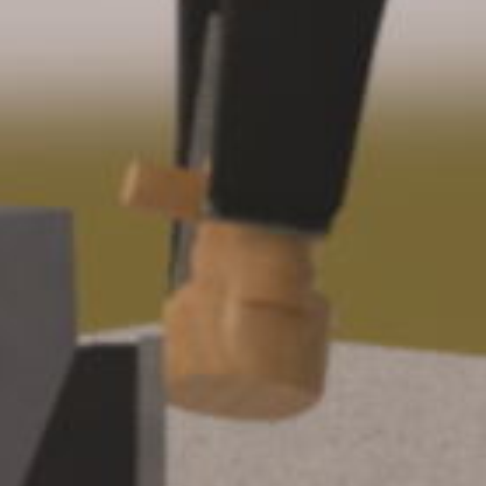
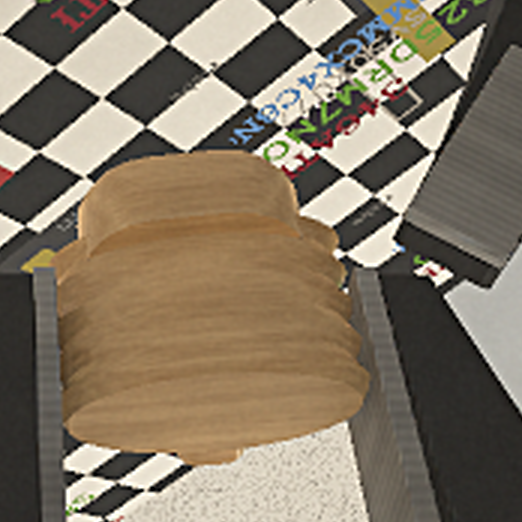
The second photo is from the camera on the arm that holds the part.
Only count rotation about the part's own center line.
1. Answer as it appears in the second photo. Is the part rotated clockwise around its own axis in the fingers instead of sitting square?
no

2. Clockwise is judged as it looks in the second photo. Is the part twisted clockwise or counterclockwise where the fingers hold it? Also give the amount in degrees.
counterclockwise, 8 degrees

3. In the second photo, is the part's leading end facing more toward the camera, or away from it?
away
